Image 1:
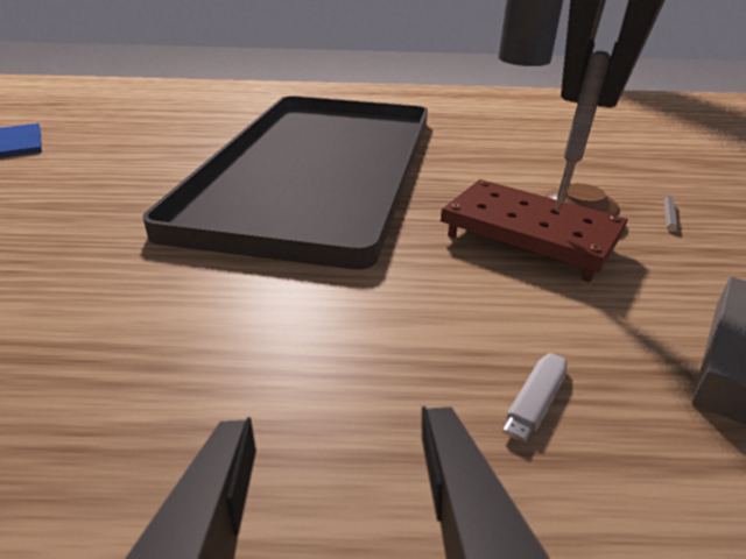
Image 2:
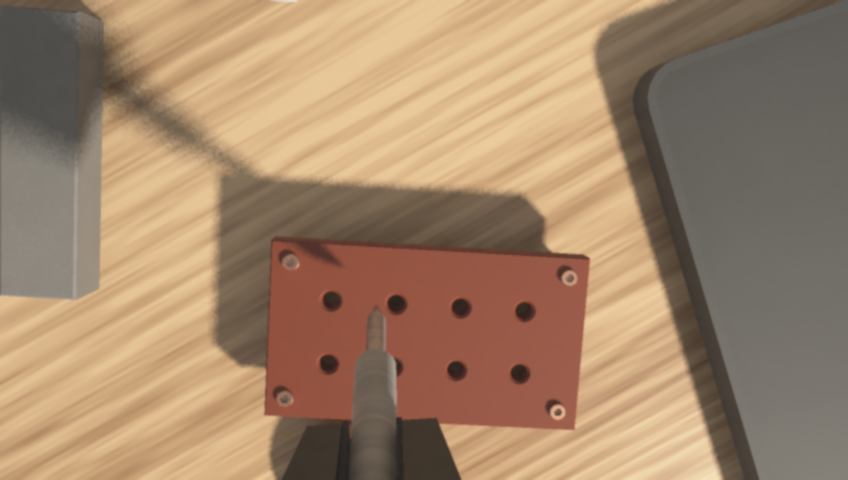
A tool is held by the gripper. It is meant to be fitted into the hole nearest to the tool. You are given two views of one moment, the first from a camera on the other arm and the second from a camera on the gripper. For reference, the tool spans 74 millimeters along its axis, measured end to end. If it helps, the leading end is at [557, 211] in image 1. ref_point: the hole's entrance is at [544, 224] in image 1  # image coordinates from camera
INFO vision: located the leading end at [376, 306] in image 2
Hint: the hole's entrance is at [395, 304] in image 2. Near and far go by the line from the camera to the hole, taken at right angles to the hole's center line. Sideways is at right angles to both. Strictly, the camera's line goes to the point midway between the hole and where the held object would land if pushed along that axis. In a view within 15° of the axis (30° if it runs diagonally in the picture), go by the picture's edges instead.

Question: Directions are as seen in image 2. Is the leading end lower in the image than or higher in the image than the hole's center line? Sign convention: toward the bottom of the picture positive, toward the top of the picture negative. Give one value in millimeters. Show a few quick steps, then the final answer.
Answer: Leading end at [376, 306], hole at [395, 304]
Gap along the axis ≈ 9.3 mm
Pushed straight in, it lands at [377, 298]
Its miss has a component of 5.4 px toward the top of the picture
Scale that way ≈ 3.7 px/mm
Offset = 5.4 / 3.7 = 1.5 mm
=> -1.5

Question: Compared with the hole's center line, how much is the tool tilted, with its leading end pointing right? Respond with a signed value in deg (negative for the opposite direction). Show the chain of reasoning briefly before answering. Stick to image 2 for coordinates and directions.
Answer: Leading end at [376, 306]
50 mm back along its center line: [374, 435]
If it were straight, that would be at [370, 361]
The difference has a component of 2.8 px right
At about 5.28 px/mm, that's 2.8 / 5.28 = 0.5 mm
Its rear end leans asin(0.5 / 50) = 1° that way, so its leading end points left
=> -1

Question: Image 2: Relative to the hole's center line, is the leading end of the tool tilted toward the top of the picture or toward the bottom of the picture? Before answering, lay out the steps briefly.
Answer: Leading end at [376, 306]
50 mm back along its center line: [374, 435]
If it were straight, that would be at [370, 361]
The difference has a component of 78.5 px toward the bottom of the picture
At about 5.1 px/mm, that's 78.5 / 5.1 = 15.4 mm
Its rear end leans asin(15.4 / 50) = 18° that way, so its leading end points toward the top of the picture
=> Up

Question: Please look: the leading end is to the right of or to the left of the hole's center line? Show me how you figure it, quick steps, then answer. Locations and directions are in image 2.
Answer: Leading end at [376, 306], hole at [395, 304]
Gap along the axis ≈ 9.3 mm
Pushed straight in, it lands at [377, 298]
Its miss has a component of 18.7 px left
Scale that way ≈ 3.76 px/mm
Offset = 18.7 / 3.76 = 5.0 mm
=> Left

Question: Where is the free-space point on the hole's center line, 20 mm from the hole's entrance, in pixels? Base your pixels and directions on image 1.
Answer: [552, 188]

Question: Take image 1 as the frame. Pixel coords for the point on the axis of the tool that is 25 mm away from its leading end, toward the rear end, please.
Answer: [571, 161]

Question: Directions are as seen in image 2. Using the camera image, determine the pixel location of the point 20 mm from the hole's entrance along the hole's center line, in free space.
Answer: [396, 321]

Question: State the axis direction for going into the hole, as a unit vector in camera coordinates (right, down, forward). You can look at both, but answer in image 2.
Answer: [-0.04, -0.12, 0.99]

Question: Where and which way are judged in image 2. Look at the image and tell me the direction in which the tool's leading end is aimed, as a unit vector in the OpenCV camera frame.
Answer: [-0.05, -0.42, 0.91]

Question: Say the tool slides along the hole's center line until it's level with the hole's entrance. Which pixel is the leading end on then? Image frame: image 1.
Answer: [553, 228]

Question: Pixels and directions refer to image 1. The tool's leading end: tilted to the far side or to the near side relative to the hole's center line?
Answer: Near side
